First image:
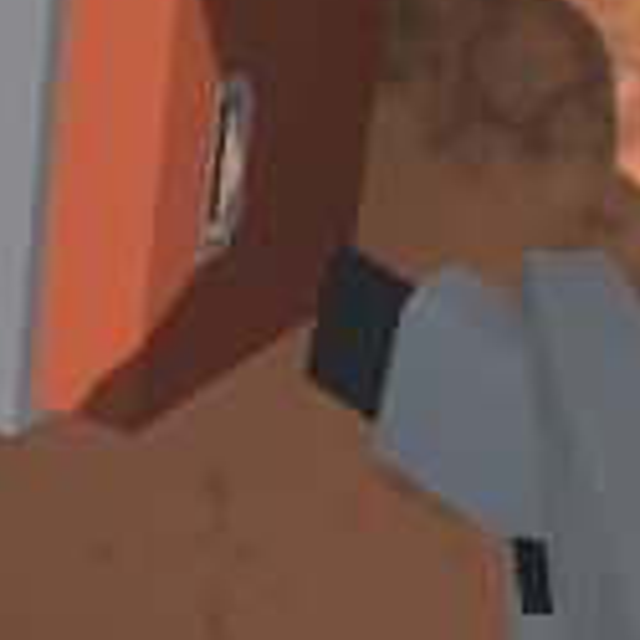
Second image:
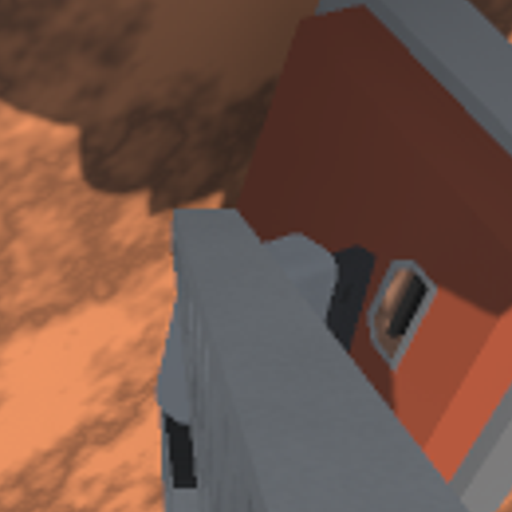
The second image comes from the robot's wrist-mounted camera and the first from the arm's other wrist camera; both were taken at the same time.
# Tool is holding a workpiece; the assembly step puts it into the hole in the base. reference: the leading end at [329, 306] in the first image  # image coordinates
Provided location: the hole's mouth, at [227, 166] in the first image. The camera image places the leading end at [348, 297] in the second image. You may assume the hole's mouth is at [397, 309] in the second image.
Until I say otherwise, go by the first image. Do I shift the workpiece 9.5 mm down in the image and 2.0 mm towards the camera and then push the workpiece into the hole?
Not yet. That move goes the wrong way. Swing the workpiece's back end 14.7 deg up in the image and 3.3 deg away from the camera, pivoting on its leading end. Twist it 15.8 deg clockwise, as seen from its back end. Move the workpiece 9.5 mm up in the image and 2.0 mm towards the camera. Then push it straight in.
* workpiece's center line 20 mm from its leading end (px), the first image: [517, 425]
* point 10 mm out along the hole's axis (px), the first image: [326, 193]
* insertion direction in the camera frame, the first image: [-0.89, -0.21, 0.39]
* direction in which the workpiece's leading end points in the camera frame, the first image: [-0.78, -0.44, 0.45]
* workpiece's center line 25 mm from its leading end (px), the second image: [198, 353]
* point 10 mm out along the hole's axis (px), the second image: [333, 332]
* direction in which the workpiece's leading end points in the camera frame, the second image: [0.78, -0.14, 0.61]
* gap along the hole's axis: 12.3 mm
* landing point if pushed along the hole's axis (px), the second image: [429, 269]
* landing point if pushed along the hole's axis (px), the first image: [208, 270]
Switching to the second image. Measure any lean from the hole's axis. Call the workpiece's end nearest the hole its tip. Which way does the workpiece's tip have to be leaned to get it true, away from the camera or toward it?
Toward
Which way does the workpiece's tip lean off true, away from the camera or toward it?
Away
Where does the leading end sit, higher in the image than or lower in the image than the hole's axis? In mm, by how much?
higher, 3.2 mm
